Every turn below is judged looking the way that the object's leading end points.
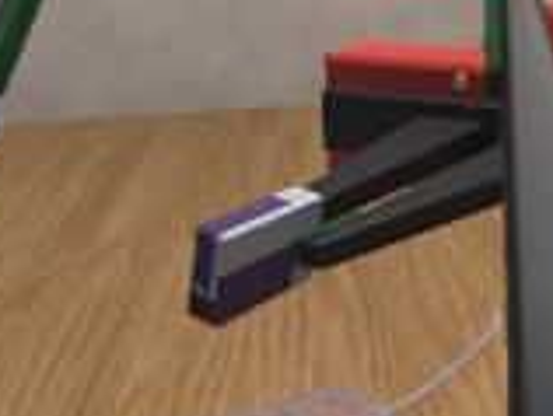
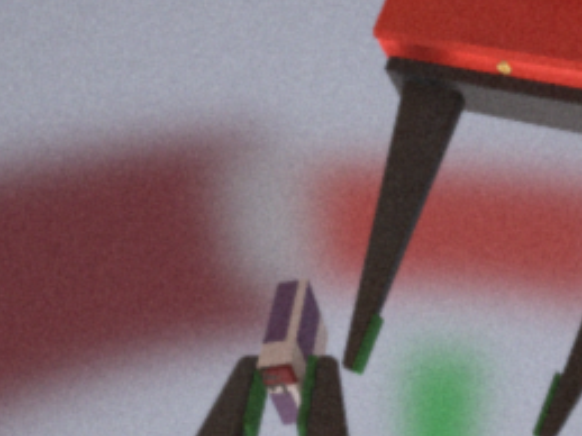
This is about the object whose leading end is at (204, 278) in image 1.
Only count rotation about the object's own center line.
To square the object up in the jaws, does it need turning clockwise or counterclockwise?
clockwise

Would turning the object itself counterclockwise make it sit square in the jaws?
no
